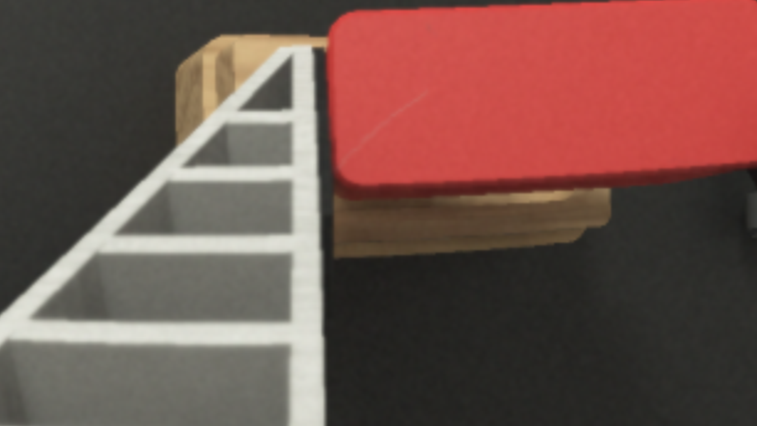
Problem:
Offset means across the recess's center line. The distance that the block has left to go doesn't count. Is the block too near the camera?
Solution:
No
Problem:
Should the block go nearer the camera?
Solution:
Yes
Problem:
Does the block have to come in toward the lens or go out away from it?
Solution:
in
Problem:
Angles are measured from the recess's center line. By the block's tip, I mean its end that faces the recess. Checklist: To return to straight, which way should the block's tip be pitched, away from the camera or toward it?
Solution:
The tip should be pitched 20.6° toward the camera.
